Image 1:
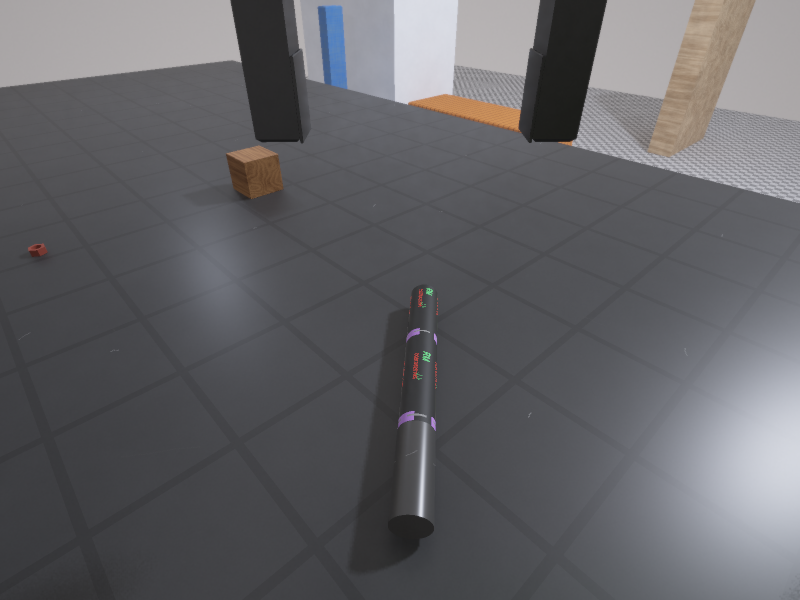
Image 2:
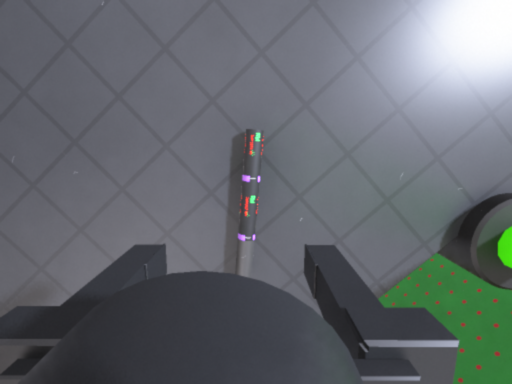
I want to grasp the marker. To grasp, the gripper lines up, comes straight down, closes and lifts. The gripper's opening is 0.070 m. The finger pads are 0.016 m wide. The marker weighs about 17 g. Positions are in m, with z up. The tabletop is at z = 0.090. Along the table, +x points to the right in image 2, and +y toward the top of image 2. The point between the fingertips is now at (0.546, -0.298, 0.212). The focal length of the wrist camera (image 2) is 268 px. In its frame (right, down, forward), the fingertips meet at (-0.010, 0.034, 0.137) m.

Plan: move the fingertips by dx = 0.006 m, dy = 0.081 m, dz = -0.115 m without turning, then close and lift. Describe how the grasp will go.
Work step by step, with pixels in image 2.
Open fingertips: (210, 117) and (290, 117)
Their height above the table: 0.007 m
Way in: clear.
Between the pads: nothing. They close 0.002 m to the side of it.
Answer: The fingers miss it, and close on air.

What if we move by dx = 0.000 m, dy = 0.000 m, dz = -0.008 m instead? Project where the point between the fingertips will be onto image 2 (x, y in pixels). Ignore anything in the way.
(236, 252)

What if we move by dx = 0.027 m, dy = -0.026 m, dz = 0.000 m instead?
(286, 304)
